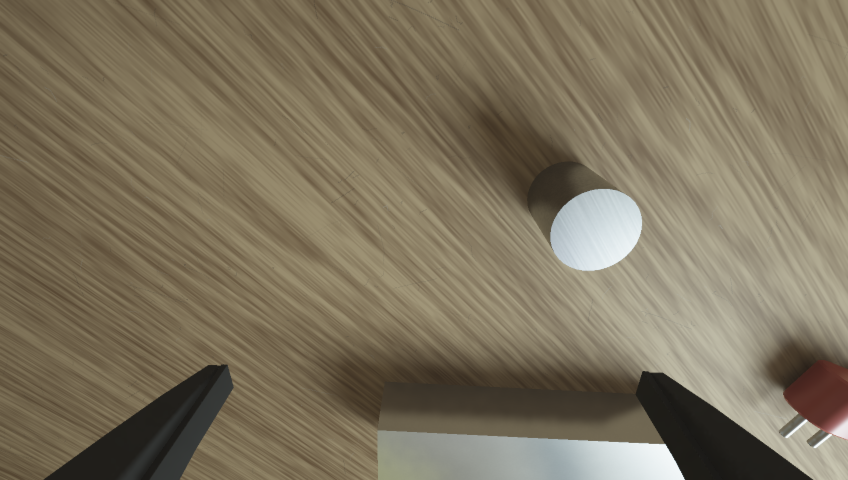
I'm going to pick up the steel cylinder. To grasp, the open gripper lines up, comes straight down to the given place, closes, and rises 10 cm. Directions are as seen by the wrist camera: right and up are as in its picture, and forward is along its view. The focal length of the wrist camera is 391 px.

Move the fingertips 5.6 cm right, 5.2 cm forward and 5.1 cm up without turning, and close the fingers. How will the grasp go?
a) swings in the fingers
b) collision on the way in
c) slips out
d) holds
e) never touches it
d

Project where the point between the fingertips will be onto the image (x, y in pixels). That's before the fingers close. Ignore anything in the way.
(571, 201)

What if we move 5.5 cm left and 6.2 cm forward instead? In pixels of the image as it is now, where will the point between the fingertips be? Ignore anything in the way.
(295, 326)

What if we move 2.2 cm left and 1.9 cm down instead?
(347, 453)
